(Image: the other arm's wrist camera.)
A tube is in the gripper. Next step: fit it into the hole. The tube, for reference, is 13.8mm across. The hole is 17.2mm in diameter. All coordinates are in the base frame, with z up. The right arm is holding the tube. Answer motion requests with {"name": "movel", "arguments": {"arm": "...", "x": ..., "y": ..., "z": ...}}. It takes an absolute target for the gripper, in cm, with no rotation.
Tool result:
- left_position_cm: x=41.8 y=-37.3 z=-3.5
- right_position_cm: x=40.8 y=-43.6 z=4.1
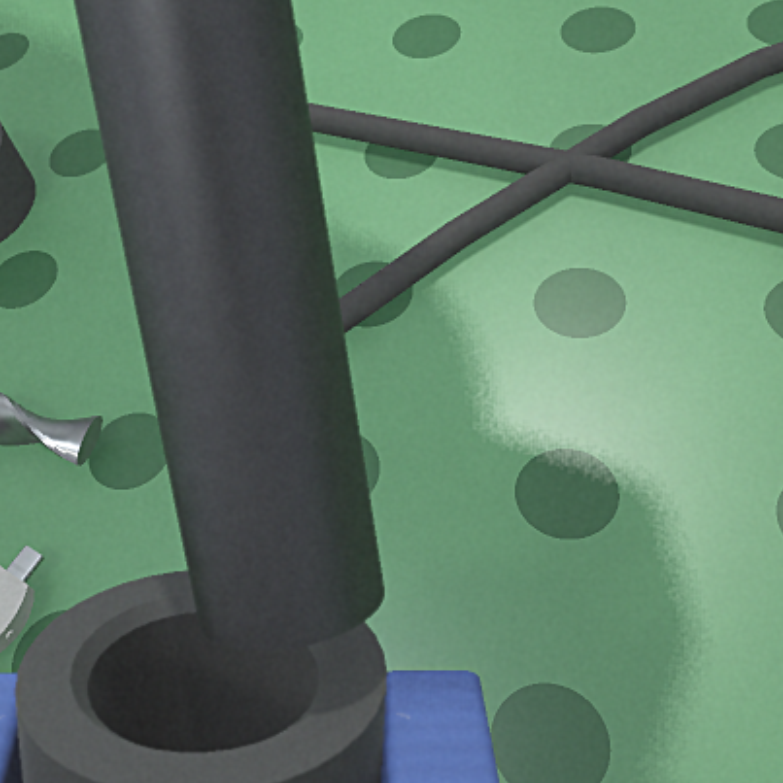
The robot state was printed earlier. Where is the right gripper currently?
x=40.8 y=-43.6 z=4.1
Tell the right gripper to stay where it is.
{"name": "movel", "arguments": {"arm": "right", "x": 40.8, "y": -43.6, "z": 4.1}}
